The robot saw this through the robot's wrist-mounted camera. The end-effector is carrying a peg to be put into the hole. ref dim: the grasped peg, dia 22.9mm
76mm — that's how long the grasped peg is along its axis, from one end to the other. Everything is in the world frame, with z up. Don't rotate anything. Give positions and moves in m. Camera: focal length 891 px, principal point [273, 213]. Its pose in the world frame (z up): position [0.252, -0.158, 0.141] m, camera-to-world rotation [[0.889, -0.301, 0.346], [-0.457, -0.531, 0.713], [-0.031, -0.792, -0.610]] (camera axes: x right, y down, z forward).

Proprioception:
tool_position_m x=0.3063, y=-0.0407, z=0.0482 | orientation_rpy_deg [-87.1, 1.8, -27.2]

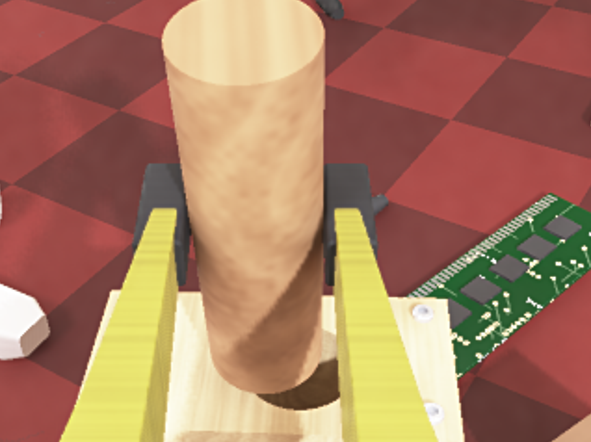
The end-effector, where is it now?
x=0.3063, y=-0.0407, z=0.0482
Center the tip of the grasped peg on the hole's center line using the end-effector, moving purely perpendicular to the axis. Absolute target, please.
x=0.3112, y=-0.0459, z=0.0482
